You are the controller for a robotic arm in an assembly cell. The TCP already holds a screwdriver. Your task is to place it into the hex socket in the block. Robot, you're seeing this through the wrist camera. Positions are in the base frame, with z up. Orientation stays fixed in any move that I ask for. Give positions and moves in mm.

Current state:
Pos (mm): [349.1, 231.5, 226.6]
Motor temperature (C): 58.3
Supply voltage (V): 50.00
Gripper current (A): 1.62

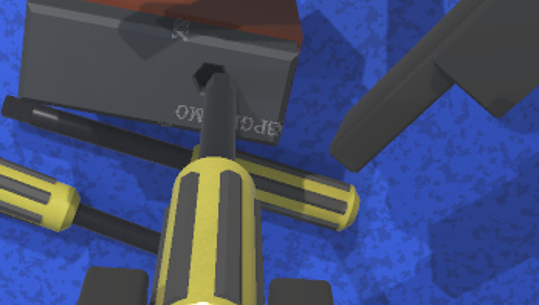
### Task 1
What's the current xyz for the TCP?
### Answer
[349.1, 231.5, 226.6]
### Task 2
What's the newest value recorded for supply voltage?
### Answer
50.00 V
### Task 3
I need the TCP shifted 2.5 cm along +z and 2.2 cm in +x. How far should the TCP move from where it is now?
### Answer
[22.0, 0.0, 25.0]
